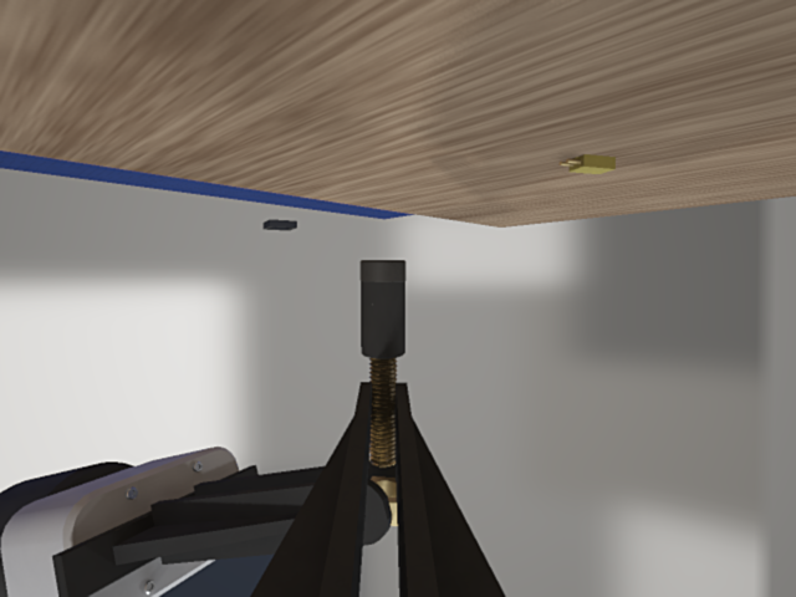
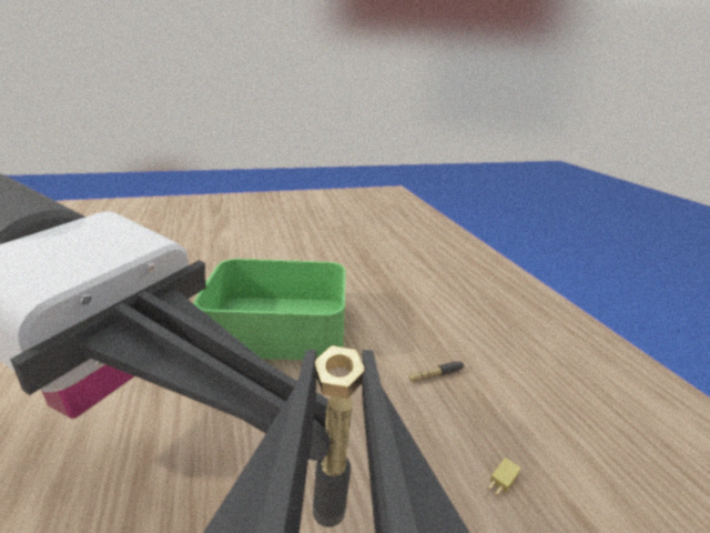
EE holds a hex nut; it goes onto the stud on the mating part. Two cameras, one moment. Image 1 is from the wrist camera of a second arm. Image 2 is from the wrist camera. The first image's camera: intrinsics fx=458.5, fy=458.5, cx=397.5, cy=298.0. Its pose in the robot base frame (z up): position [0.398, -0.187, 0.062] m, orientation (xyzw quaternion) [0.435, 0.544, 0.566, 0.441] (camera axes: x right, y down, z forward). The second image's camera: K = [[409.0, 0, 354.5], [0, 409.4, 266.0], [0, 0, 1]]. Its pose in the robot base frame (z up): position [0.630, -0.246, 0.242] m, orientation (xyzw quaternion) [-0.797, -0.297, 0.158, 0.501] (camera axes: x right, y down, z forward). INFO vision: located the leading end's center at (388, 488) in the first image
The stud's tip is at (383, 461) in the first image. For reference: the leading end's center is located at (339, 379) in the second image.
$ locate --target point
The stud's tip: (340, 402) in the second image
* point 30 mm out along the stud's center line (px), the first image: (383, 541)
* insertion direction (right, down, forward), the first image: [0.00, -1.00, -0.09]
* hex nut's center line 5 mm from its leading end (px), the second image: (339, 371)
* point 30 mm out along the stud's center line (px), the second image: (346, 340)
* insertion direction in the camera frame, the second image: [-0.09, 0.87, 0.48]
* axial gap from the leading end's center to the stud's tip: 9.1 mm
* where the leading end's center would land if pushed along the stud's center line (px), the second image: (337, 396)
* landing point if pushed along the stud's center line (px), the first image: (388, 464)
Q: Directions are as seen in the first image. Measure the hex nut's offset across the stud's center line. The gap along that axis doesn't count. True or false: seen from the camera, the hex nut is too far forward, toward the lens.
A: True
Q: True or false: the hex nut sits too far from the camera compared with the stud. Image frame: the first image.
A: False
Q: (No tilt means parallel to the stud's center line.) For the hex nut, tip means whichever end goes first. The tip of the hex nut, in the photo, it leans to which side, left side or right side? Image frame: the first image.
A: right
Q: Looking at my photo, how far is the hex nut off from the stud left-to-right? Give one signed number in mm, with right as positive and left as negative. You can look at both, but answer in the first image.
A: +1.9 mm
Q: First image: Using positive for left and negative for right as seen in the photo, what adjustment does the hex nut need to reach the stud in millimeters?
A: +1.9 mm
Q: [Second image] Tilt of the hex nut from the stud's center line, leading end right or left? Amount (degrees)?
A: 3° right
